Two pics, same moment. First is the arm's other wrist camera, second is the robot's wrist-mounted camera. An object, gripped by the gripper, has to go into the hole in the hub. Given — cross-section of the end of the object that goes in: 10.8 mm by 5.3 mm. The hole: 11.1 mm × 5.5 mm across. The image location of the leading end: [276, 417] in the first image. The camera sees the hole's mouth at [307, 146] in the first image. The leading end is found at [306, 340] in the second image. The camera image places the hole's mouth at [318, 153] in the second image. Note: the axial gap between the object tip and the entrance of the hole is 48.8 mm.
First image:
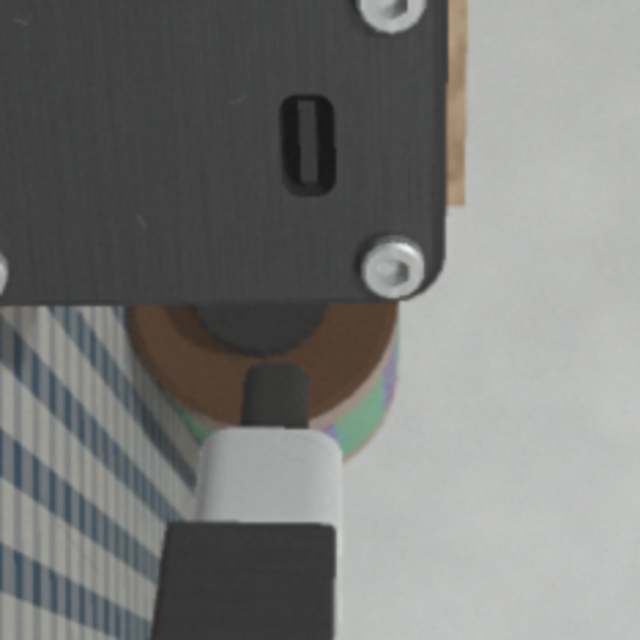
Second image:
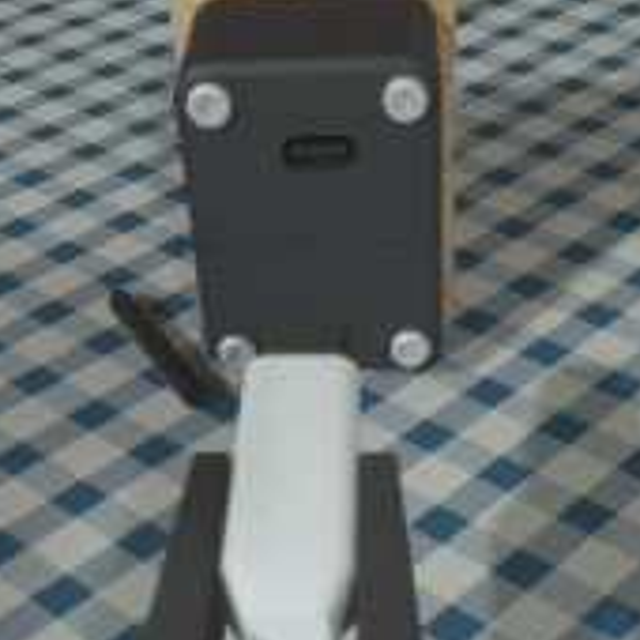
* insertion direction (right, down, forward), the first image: [0.00, -0.65, 0.76]
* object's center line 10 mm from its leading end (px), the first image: [272, 487]
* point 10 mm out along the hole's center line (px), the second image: [316, 184]

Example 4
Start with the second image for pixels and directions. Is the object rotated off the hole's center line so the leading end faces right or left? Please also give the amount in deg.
0.0 degrees
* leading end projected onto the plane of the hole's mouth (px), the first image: [293, 145]
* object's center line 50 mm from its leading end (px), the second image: [287, 622]

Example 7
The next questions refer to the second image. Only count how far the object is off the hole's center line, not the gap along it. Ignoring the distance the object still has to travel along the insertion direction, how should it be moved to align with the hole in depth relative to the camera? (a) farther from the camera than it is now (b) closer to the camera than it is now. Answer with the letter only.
b

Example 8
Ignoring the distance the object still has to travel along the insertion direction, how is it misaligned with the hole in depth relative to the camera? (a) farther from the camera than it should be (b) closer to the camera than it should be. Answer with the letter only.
a
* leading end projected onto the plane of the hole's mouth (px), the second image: [318, 161]
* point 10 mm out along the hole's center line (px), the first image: [305, 193]
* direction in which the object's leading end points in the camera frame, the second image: [0.00, -0.65, 0.76]
